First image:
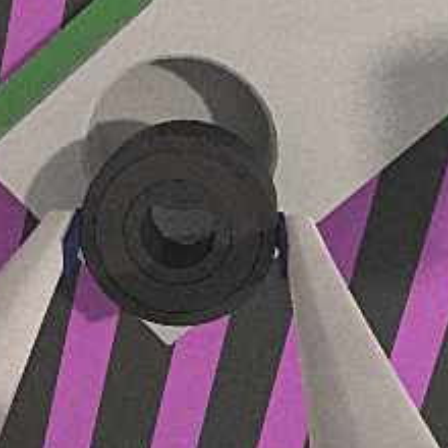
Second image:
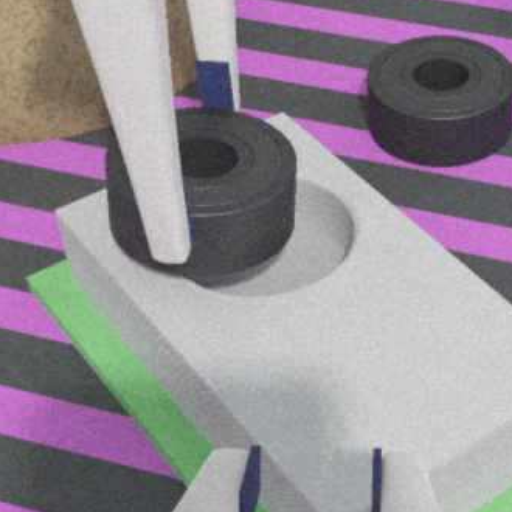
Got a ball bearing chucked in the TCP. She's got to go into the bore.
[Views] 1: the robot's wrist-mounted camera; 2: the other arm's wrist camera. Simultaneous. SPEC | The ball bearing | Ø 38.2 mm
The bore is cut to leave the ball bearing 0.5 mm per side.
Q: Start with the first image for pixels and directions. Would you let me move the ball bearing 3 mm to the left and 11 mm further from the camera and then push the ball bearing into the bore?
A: Not yet. That move goes the wrong way. Tilt the ball bearing's rear end 4 deg to the right and 5 deg further from the camera, pivoting on its leading end. Move the ball bearing 3 mm to the left and 11 mm nearer to the camera. Then push it straight in.
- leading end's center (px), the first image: x=186, y=209
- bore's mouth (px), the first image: x=179, y=150
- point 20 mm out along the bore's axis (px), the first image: x=173, y=183
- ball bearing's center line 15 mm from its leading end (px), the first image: x=177, y=232
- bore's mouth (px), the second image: x=261, y=229
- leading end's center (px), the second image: x=203, y=217
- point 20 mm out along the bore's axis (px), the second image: x=253, y=153
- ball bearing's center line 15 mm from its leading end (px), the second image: x=201, y=158
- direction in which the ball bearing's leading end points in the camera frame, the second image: [-0.09, 0.77, 0.63]
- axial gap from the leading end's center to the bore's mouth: 4 mm
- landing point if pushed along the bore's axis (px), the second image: x=205, y=231
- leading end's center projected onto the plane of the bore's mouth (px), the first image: x=187, y=203
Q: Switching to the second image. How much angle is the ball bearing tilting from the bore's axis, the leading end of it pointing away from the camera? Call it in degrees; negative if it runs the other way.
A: -2
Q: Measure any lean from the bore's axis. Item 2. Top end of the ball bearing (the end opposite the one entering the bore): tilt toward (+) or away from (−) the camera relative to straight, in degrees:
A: -2°
